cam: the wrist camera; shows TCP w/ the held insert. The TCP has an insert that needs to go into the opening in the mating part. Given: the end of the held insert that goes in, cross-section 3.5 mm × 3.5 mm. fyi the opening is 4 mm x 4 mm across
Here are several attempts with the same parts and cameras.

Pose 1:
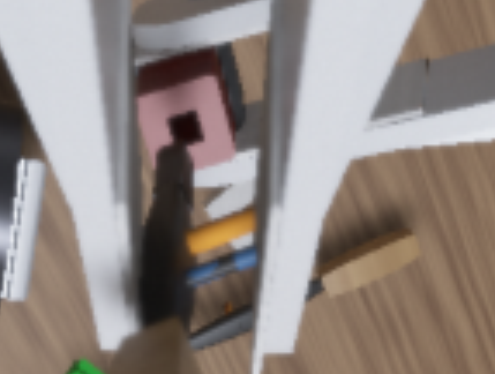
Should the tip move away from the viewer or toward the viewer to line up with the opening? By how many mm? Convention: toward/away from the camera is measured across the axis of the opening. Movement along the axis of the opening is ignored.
0.6 mm away

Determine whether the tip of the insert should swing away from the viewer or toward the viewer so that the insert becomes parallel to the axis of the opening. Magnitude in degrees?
1° toward

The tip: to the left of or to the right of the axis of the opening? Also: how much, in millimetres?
1.1 mm left

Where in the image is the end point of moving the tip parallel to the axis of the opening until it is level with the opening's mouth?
(177, 123)

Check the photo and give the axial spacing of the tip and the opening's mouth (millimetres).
11.8

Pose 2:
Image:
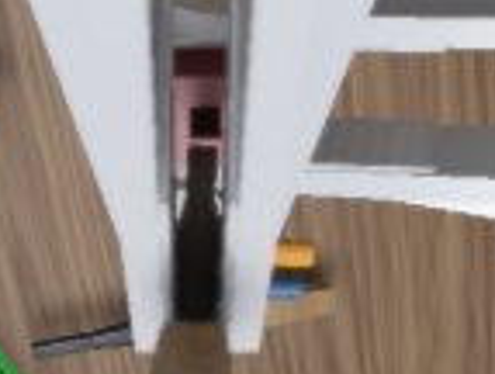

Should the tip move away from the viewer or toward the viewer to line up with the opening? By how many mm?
1.5 mm toward

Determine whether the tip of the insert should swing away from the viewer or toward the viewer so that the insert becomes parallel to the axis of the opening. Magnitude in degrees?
0°

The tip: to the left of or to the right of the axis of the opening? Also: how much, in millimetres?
0.3 mm left

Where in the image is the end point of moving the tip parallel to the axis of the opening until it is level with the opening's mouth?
(202, 136)

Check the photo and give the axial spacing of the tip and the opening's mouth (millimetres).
8.5

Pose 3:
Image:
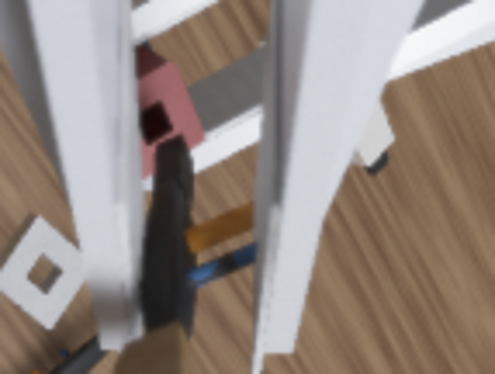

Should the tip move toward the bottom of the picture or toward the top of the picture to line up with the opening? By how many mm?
1.5 mm up

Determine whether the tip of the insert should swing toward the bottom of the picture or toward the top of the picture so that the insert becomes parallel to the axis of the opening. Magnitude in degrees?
6° down

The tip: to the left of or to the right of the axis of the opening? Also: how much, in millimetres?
0.2 mm left

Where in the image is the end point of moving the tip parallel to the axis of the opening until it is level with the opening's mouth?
(152, 136)

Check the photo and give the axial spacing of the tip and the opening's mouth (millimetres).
8.1

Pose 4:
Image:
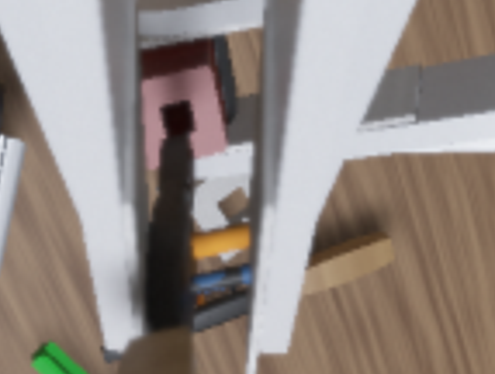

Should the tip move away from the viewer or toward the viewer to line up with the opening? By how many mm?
0.1 mm away

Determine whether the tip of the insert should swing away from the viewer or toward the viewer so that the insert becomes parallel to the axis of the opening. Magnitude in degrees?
0°

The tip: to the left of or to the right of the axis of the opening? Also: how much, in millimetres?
0.2 mm right

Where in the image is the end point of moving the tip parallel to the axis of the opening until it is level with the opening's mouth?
(179, 118)

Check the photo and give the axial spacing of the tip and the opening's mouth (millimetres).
11.1

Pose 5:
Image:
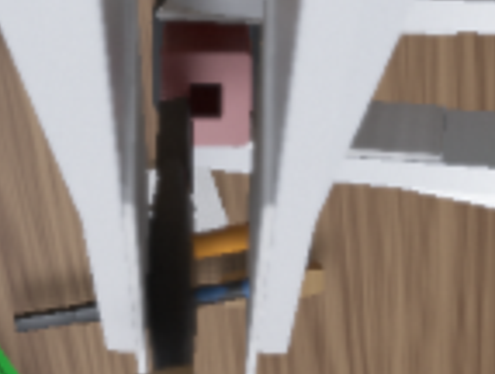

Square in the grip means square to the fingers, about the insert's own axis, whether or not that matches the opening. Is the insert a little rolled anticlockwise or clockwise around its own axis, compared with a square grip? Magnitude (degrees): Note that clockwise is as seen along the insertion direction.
12° anticlockwise

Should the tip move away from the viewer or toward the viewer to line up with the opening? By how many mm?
0.0 mm

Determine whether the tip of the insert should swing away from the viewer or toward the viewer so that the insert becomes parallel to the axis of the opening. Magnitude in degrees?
9° away

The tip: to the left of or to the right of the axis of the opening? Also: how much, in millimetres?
3.5 mm left

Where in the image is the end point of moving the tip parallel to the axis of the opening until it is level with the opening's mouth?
(176, 100)

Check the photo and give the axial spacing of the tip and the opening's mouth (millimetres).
4.2

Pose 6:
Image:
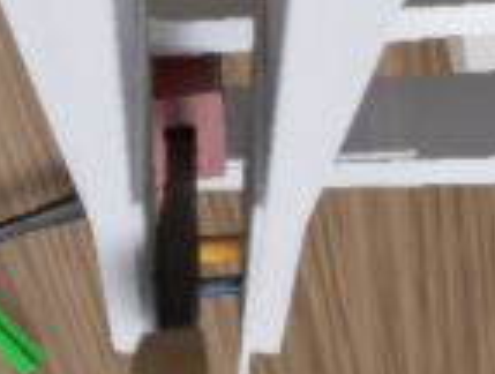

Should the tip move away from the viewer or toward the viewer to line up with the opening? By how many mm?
1.0 mm toward

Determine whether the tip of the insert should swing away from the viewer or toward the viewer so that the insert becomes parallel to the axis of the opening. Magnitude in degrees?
11° toward

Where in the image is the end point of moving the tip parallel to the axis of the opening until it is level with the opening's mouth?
(181, 149)

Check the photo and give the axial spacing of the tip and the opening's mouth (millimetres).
0.6
